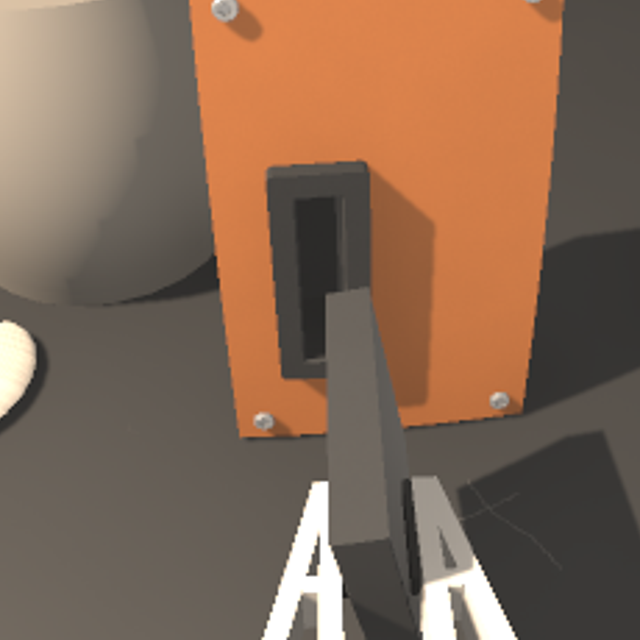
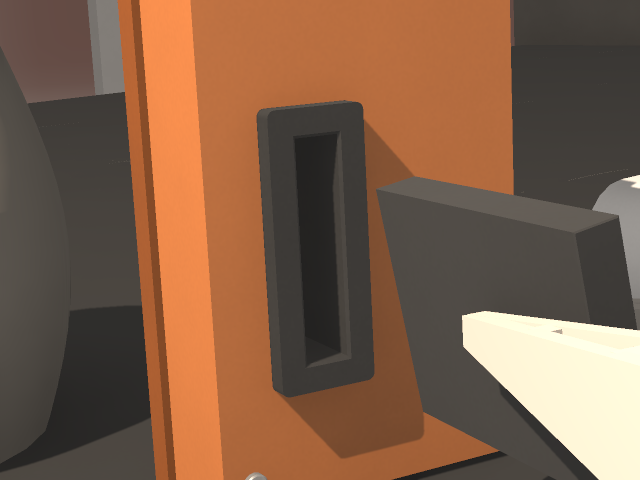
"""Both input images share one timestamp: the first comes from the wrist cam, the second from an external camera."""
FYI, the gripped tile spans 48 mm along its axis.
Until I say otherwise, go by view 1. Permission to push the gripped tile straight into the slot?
Not yet. Swing the gripped tile's back end 3° to the right, pivoting on its leading end. Twist it 10° clockwise, as seen from its back end. Shift the gripped tile 5.8 mm to the left and 5.4 mm nearer to the camera. Then slide it straight in.
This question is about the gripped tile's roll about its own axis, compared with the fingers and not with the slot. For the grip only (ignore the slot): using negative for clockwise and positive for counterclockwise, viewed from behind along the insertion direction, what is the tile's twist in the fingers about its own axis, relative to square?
10°
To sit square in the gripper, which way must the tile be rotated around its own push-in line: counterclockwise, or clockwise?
It must be rotated clockwise, by 10 degrees.
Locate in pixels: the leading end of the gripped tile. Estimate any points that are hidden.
(368, 372)
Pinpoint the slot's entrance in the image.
(322, 285)
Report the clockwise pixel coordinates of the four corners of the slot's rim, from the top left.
(296, 200), (341, 197), (346, 358), (305, 361)
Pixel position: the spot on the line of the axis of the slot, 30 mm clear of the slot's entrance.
(334, 404)
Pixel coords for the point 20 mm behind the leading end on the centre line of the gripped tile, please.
(374, 461)
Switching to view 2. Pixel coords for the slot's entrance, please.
(323, 250)
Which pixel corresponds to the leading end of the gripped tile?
(418, 295)
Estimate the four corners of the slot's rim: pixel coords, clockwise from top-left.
(295, 138), (338, 134), (348, 356), (308, 364)
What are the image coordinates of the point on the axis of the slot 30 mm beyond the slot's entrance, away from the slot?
(425, 284)
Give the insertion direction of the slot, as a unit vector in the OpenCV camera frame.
[-0.48, -0.15, 0.86]
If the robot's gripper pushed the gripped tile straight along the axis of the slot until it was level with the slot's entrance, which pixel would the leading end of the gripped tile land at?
(357, 274)
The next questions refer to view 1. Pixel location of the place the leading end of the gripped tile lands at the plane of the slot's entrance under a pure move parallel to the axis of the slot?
(357, 304)
